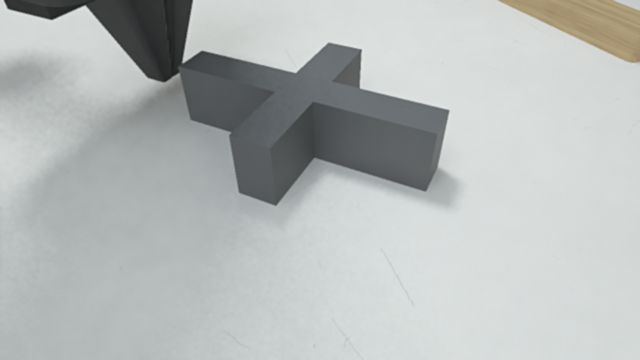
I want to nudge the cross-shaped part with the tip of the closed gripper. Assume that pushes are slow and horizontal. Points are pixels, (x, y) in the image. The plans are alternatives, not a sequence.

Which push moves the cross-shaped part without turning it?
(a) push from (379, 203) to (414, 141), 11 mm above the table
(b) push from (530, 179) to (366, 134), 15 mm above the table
(b)
